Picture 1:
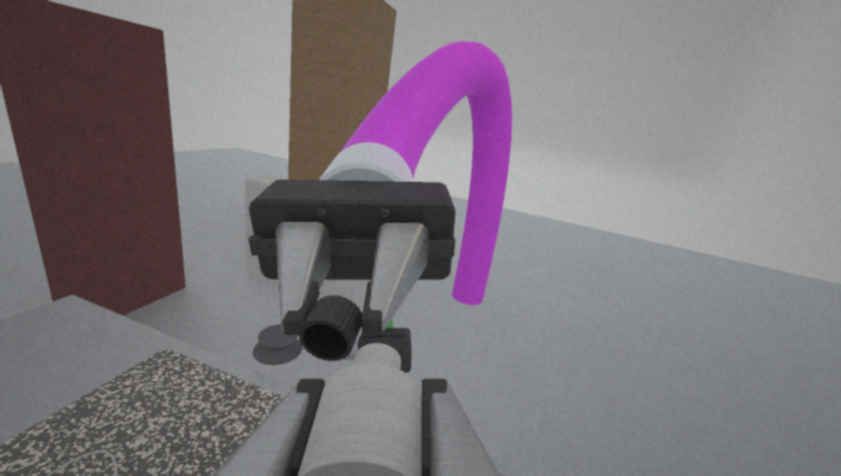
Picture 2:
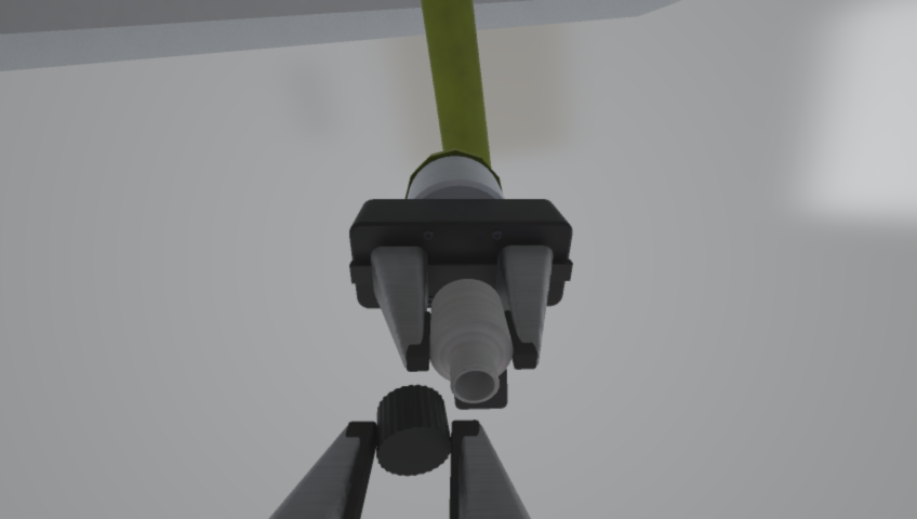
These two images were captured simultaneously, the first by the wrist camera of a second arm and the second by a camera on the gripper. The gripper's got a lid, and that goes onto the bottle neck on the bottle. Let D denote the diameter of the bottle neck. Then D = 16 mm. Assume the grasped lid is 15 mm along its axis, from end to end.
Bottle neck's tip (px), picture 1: (377, 360)
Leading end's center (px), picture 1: (325, 341)
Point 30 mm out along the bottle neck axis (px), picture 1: (385, 306)
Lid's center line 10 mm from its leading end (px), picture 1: (334, 323)
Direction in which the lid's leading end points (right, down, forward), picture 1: [-0.13, 0.48, -0.87]
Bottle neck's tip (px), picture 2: (475, 386)
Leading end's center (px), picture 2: (411, 409)
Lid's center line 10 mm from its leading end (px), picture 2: (413, 437)
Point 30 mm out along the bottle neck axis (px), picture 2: (484, 473)
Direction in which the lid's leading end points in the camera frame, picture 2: [-0.18, -0.47, 0.86]
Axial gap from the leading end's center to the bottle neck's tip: 7.8 mm
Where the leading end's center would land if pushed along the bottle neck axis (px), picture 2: (412, 390)
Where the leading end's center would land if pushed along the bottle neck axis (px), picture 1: (319, 357)

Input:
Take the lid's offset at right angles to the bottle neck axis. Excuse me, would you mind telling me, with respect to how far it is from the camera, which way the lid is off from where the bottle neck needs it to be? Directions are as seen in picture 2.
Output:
Too far from the camera

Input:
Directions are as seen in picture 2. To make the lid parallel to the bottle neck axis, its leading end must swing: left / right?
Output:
Right

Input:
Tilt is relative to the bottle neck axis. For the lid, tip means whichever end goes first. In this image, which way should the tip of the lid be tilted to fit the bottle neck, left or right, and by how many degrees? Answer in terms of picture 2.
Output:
Right, 7.7 degrees

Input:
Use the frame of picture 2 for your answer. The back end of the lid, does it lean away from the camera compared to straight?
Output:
Yes

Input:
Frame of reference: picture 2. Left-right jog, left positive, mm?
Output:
-20.2 mm

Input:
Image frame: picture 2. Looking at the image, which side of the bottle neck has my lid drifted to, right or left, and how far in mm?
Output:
Left, 20.2 mm

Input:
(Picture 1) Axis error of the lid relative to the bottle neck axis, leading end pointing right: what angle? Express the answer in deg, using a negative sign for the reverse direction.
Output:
-6.9
